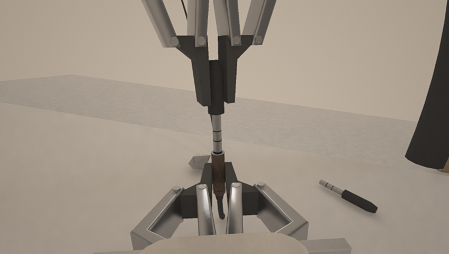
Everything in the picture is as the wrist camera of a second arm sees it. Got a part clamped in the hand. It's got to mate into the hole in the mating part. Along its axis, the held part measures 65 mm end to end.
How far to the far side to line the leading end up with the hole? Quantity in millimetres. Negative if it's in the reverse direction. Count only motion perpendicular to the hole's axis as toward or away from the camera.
0.0

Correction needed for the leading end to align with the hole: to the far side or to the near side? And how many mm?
0.0 mm
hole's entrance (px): [217, 152]
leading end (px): [217, 151]
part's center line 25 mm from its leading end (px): [216, 119]
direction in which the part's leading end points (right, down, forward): [0.03, 0.93, 0.36]
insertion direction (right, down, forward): [0.02, 0.93, 0.36]
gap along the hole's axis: 0.8 mm
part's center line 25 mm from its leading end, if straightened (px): [216, 119]
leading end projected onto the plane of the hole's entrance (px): [217, 152]
